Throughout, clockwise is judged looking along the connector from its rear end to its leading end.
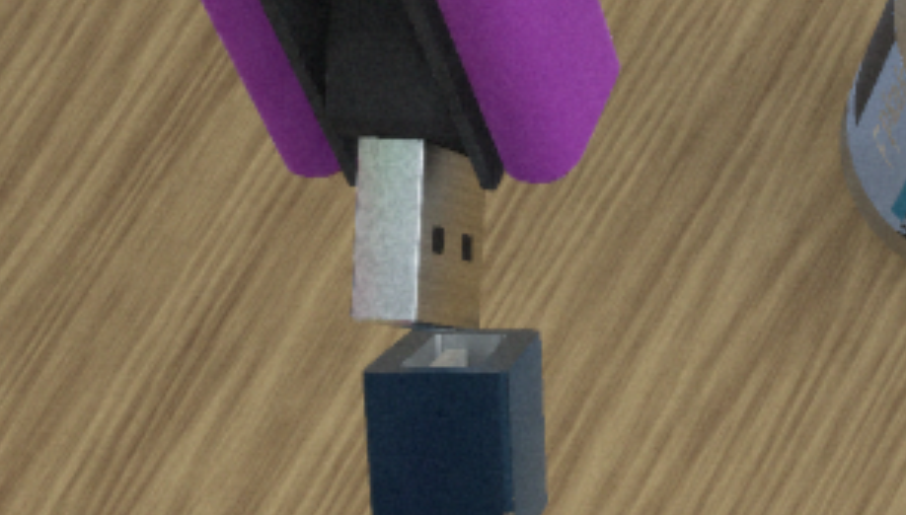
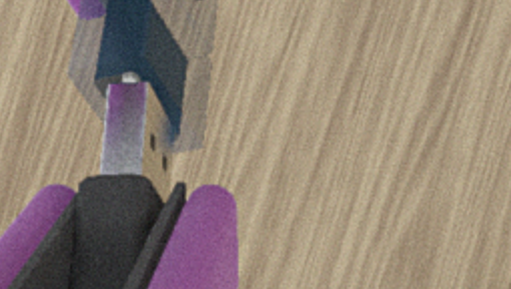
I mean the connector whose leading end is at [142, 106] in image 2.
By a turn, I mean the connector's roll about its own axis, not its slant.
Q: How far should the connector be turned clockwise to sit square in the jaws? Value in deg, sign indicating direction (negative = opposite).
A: +6
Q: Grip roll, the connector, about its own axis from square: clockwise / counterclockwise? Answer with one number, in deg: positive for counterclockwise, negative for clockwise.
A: +6
